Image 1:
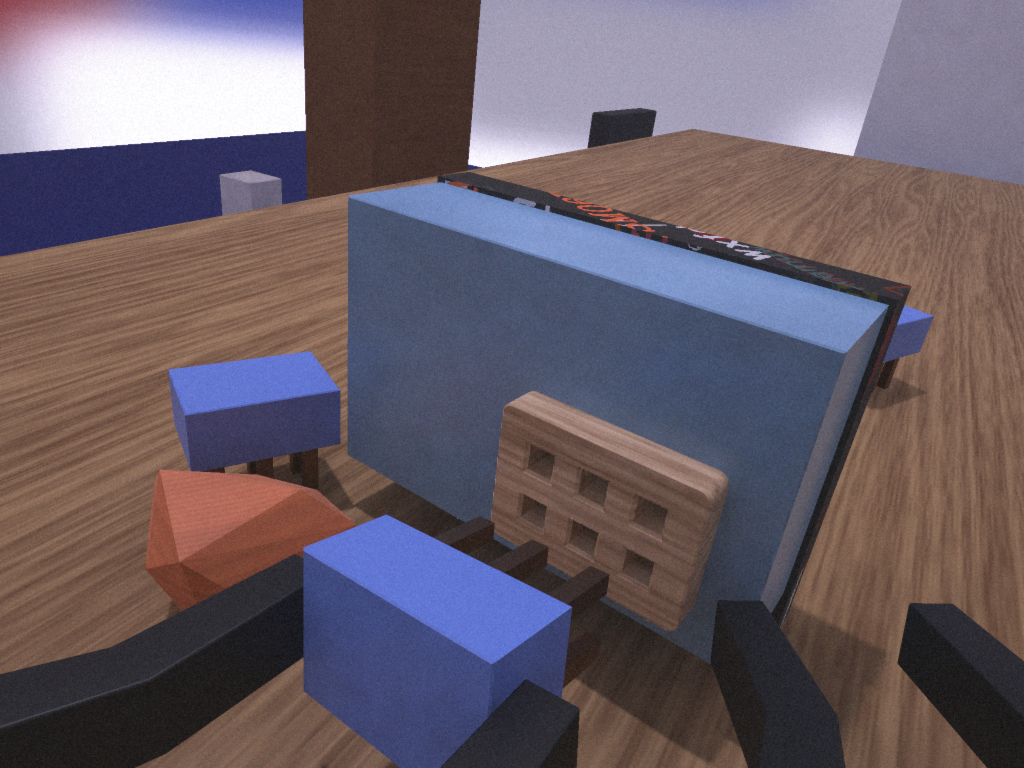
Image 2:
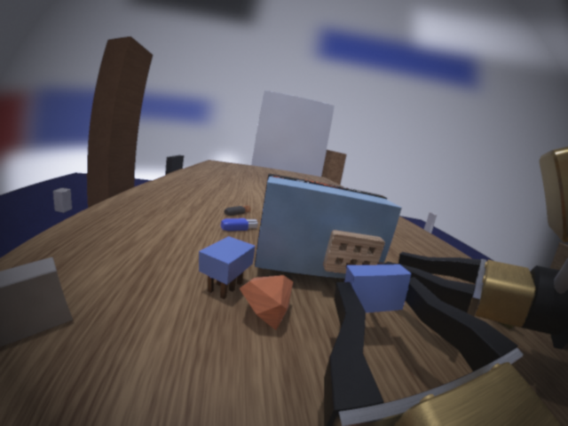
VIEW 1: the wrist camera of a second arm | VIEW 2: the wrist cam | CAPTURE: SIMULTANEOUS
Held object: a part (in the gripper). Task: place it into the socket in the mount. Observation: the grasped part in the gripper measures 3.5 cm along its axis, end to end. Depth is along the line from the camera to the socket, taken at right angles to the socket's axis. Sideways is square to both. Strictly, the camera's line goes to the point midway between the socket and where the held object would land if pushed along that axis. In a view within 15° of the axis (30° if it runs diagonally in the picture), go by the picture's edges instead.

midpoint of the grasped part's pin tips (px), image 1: (536, 583)
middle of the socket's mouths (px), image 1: (586, 515)
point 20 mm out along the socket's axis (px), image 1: (525, 567)
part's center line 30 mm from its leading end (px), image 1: (409, 663)
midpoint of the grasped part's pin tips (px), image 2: (363, 272)
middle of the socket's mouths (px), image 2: (355, 256)
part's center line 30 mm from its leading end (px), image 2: (377, 290)
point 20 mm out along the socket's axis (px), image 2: (364, 268)
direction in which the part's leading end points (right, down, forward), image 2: [0.02, -0.15, 0.99]
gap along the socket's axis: 18.0 mm
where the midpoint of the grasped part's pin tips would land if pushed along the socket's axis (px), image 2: (355, 261)
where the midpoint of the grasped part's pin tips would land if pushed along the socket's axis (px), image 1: (589, 535)
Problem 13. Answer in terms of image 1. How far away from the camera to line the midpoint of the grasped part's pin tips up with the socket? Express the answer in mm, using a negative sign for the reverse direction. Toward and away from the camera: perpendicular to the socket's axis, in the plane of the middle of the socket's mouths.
-2.8
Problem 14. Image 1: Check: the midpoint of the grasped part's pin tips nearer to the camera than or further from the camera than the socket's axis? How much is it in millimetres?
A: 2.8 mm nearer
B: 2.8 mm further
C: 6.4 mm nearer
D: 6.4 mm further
B
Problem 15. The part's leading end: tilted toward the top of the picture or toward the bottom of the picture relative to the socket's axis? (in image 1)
down
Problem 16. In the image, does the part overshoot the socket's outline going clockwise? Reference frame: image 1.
No.
